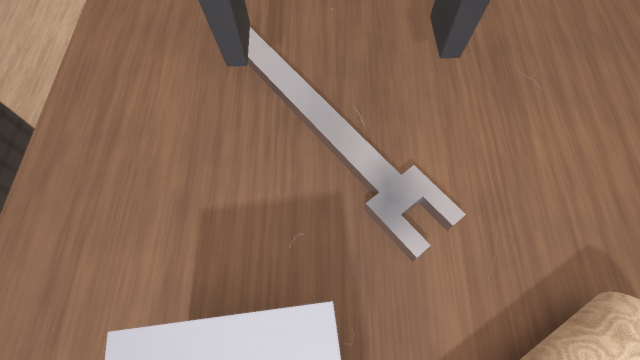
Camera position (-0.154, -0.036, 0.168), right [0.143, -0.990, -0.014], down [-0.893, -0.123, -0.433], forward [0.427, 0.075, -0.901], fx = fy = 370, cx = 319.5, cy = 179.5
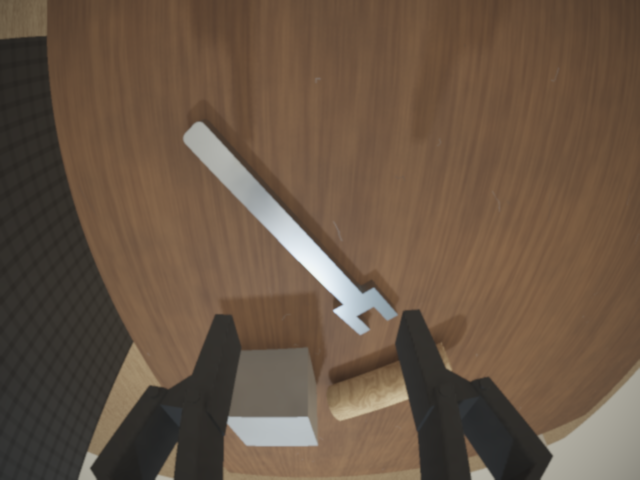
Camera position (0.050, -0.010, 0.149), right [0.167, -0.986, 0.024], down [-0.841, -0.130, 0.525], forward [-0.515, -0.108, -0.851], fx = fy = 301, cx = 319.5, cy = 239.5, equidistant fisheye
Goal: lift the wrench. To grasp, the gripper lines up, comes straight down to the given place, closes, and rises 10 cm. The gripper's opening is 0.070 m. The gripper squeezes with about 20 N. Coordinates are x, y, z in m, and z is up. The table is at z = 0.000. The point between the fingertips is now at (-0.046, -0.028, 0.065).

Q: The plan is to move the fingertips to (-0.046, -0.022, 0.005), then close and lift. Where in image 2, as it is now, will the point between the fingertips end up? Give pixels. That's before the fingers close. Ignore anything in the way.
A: (307, 251)

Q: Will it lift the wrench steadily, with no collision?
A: Yes.

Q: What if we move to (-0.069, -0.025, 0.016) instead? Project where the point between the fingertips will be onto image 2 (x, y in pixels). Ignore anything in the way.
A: (306, 294)

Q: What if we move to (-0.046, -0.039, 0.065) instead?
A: (344, 334)

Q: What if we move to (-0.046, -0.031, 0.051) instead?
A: (324, 310)
